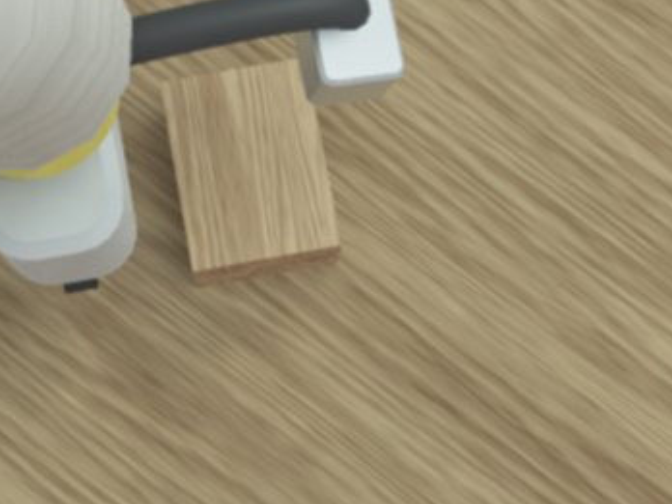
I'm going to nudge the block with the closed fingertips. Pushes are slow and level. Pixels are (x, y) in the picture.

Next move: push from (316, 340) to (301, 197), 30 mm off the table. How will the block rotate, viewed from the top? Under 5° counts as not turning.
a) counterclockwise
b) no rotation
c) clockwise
a
